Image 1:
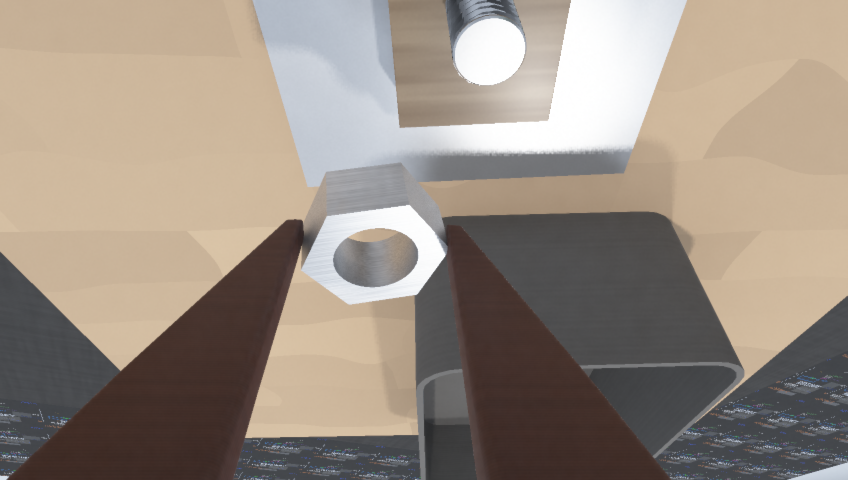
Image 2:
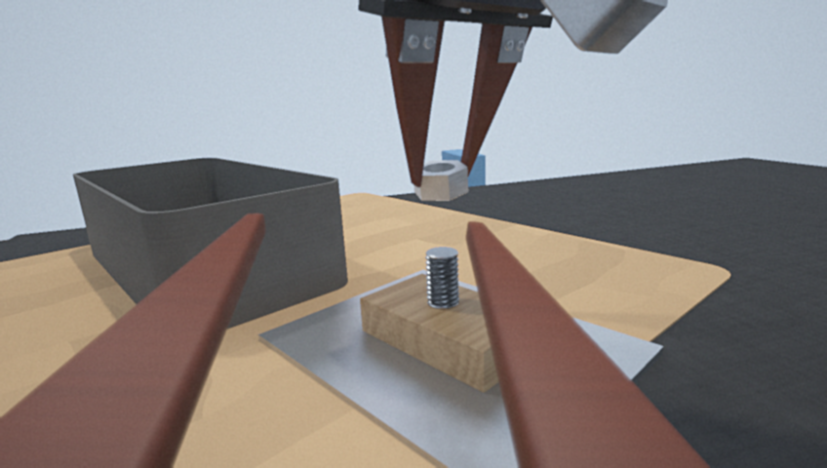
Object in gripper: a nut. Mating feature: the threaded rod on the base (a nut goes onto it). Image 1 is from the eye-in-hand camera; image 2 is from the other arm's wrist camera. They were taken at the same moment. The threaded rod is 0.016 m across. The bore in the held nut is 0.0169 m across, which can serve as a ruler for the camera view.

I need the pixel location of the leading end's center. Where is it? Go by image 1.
[371, 214]

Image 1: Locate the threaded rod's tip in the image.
[489, 53]

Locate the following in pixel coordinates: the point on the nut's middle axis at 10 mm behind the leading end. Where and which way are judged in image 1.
[374, 246]

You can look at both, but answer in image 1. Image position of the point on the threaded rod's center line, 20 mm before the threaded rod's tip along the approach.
[502, 108]

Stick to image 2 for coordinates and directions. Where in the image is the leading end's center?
[440, 192]

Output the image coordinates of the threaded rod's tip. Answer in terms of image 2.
[441, 251]

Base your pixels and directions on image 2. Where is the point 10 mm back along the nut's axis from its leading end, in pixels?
[439, 174]

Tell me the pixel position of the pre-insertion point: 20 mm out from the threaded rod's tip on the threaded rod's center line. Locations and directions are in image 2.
[440, 210]

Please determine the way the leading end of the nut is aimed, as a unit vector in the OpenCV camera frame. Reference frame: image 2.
[0.09, 0.90, 0.42]

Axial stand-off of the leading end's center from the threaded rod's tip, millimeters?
21 mm

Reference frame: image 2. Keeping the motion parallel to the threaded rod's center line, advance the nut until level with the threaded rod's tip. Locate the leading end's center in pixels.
[442, 230]

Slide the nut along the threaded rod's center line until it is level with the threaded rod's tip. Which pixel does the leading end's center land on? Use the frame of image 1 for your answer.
[375, 152]

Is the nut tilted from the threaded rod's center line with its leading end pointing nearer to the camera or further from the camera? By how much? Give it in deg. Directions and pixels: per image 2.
Further, 8 deg

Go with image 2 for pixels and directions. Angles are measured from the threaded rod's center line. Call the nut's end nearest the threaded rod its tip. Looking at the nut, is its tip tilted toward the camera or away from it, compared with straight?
away

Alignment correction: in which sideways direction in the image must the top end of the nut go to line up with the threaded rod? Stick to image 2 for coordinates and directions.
Right

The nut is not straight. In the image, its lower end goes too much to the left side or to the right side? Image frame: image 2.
right

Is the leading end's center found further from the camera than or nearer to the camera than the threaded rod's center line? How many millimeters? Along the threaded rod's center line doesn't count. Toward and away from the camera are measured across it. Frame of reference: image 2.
Further, 36 mm

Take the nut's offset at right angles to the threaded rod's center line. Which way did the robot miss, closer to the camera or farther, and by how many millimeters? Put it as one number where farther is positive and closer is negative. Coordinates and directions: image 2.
+36 mm
